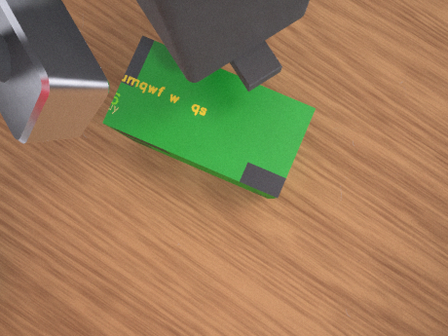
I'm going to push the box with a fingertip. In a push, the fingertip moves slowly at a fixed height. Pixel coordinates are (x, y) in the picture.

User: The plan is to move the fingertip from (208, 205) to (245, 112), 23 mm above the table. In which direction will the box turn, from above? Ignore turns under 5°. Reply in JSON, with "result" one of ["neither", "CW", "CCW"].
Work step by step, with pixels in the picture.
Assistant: In the picture, it goes mostly up.
The center of mass is at (212, 127).
The push's line passes right of the center of mass.
Pushing up, right of the center of mass, turns it counterclockwise.
Answer: {"result": "CCW"}
